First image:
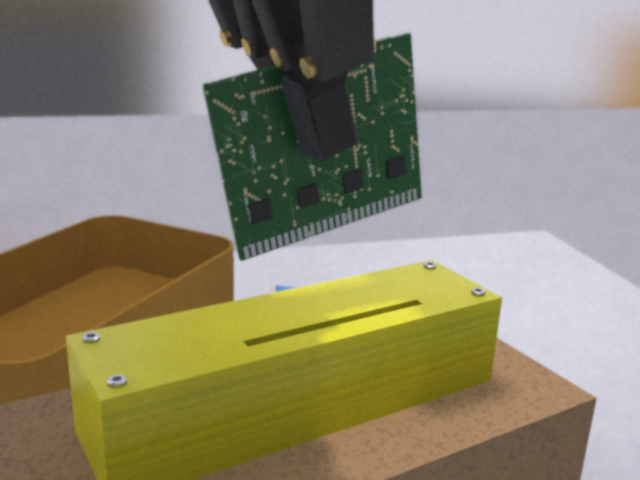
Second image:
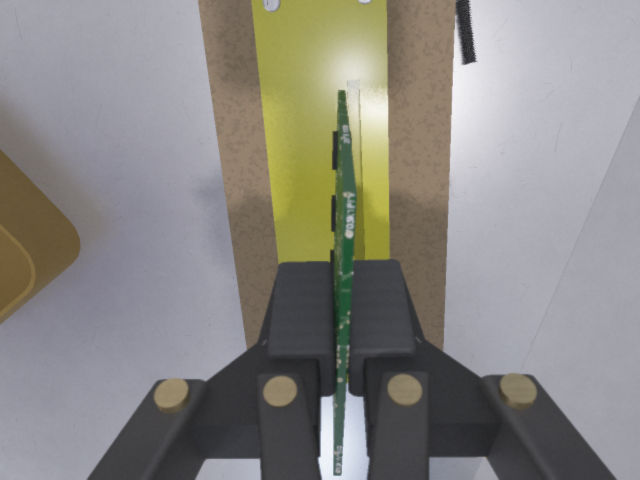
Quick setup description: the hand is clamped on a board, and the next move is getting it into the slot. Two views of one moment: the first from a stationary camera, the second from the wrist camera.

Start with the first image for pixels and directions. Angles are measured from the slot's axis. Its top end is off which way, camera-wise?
Toward the camera.

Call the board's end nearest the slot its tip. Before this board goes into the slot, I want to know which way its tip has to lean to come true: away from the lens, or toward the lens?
Toward the lens

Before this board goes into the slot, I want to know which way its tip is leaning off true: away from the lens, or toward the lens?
Away from the lens

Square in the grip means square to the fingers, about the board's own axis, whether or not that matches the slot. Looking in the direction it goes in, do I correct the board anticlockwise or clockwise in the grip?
anticlockwise

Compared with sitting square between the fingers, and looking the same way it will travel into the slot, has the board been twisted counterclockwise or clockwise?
clockwise

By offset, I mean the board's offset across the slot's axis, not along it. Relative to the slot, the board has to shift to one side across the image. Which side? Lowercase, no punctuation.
right

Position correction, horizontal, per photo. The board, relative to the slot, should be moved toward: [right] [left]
Right

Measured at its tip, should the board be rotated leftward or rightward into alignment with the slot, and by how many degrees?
Leftward, 9°

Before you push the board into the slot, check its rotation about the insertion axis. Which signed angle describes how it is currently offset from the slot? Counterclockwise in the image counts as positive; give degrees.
-5°

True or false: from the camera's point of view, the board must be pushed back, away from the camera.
False
